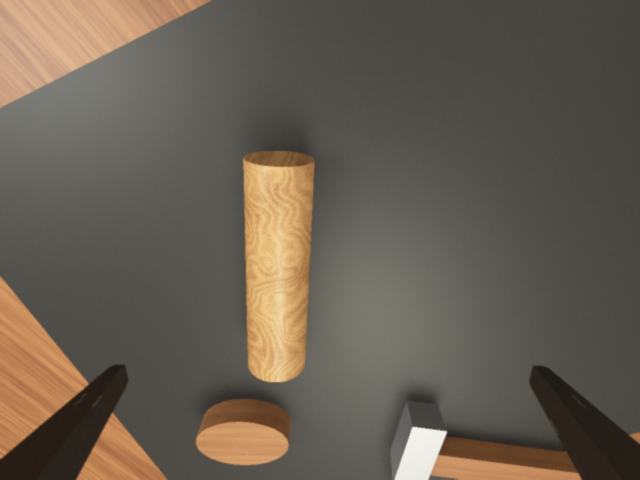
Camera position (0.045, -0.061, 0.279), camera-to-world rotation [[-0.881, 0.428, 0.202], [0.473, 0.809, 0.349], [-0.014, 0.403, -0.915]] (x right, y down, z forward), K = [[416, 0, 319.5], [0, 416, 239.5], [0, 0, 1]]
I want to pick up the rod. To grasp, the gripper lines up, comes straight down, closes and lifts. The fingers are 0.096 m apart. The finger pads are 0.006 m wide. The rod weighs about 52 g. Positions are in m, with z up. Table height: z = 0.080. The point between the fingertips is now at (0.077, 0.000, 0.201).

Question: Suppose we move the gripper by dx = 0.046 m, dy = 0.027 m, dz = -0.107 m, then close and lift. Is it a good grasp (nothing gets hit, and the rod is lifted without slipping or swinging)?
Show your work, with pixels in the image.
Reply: Open fingertips: (180, 297) and (365, 297)
Their height above the table: 0.014 m
Way in: clear.
The fingers overlap it by 0.018 m from their tips.
Width at the pads: 0.031 m
Once gripped, the pads press on it about 5° from head-on.
Weight: about 52 g
Center of mass: (277, 271), 0.016 m horizontally from the middle of where it's gripped
The pads can hold that.
Answer: Yes
